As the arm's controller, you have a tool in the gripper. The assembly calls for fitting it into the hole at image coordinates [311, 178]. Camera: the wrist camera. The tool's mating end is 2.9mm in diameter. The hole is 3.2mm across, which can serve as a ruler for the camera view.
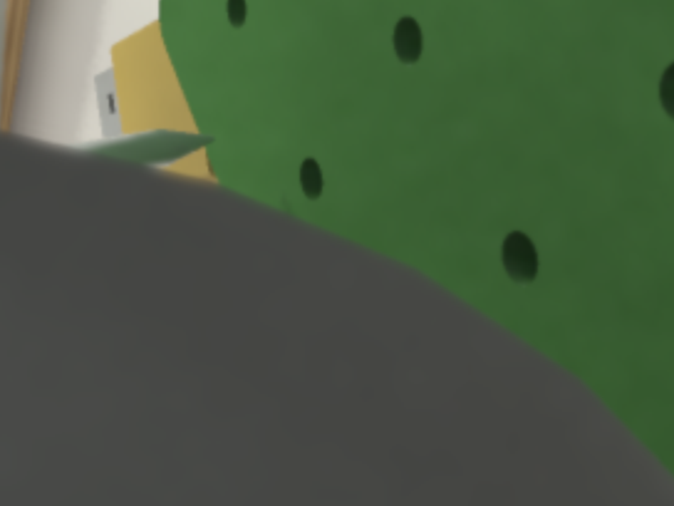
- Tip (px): [213, 138]
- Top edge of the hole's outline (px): [308, 157]
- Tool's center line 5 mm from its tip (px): [155, 148]
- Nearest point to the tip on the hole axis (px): [261, 183]
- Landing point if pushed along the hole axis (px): [260, 134]
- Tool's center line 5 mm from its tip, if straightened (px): [153, 144]
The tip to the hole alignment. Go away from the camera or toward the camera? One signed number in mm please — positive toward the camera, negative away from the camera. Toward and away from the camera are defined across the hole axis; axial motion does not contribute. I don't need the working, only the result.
7
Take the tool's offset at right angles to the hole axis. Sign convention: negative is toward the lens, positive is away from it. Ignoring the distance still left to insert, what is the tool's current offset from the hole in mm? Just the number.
7
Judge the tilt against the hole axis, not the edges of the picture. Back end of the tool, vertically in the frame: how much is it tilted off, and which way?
4.2°, down
